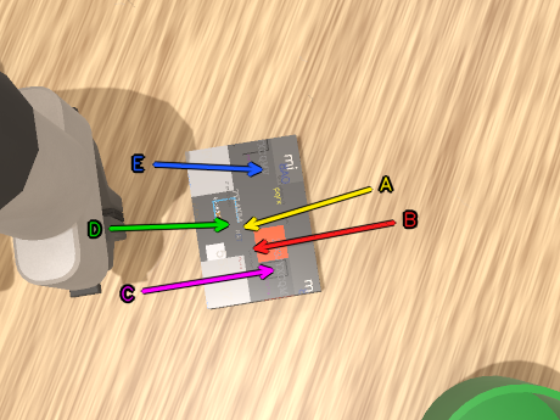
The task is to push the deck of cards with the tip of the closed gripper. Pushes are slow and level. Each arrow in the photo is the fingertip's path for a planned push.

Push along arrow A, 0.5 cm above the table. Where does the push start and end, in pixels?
From [370, 189] to [246, 226]

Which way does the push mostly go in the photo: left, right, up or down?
left

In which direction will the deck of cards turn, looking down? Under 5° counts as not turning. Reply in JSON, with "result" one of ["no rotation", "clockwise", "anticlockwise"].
{"result": "no rotation"}
